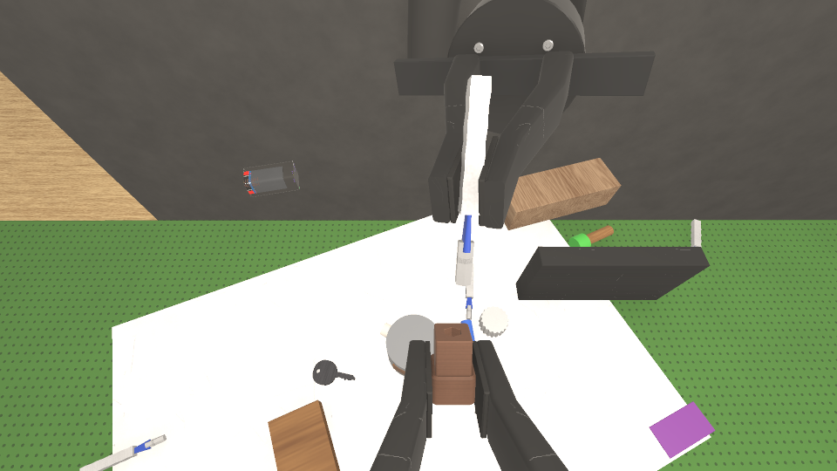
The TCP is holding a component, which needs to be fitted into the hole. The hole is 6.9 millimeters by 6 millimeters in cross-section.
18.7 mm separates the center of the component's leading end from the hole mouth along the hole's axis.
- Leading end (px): (462, 283)
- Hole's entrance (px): (452, 331)
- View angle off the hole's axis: 62°
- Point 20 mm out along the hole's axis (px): (453, 279)
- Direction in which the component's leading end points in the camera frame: [-0.05, 0.97, 0.23]
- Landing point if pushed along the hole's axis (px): (461, 332)

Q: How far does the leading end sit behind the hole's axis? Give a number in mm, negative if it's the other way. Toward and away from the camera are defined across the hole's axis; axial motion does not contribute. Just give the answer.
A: 0

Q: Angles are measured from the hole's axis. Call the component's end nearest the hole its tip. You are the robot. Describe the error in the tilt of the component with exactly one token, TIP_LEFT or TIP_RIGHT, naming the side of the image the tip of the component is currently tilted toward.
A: TIP_LEFT

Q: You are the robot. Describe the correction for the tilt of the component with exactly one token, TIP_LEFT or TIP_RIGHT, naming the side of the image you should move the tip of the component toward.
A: TIP_RIGHT

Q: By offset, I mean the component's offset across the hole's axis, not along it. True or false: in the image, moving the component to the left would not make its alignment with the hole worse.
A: True

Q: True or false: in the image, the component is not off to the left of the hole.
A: True
